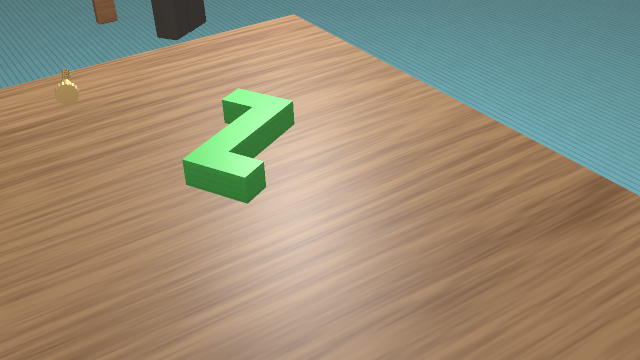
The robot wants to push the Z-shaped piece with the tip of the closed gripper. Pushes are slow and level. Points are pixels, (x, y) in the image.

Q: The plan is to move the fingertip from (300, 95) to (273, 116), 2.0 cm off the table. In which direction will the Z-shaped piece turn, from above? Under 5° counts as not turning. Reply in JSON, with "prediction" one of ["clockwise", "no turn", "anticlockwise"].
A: {"prediction": "no turn"}
